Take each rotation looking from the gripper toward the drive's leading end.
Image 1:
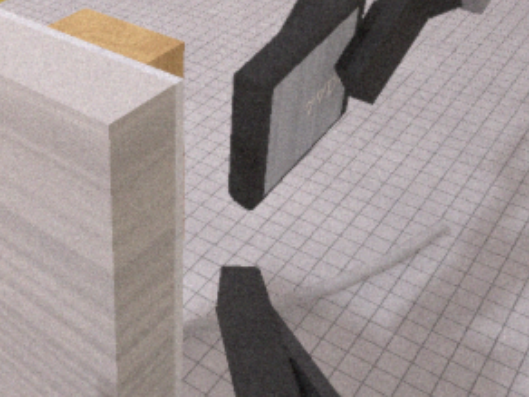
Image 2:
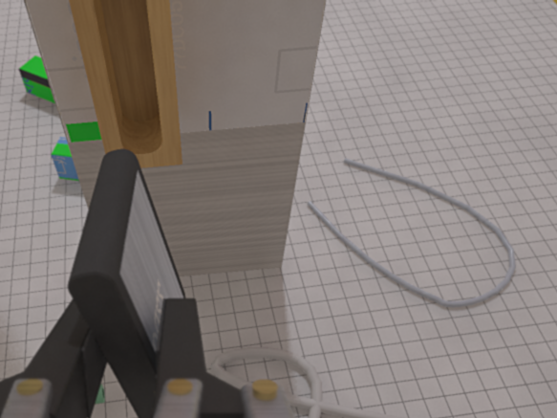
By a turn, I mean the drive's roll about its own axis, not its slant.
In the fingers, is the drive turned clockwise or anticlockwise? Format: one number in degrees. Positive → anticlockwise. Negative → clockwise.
14.0

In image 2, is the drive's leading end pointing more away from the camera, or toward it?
away

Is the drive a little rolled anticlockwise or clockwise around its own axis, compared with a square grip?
anticlockwise
